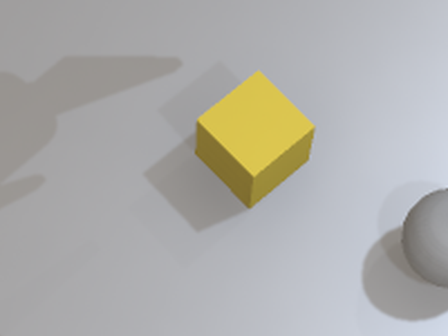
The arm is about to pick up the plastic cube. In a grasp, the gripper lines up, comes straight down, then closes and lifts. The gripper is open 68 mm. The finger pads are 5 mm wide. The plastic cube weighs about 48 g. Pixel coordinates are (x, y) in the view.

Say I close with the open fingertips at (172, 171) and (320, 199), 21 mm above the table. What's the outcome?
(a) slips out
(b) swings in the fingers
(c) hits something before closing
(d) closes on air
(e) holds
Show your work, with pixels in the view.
Way in: clear.
The fingers overlap it by 17 mm from their tips.
They meet a corner or a slope.
That's too steep for friction to hold.
Answer: a
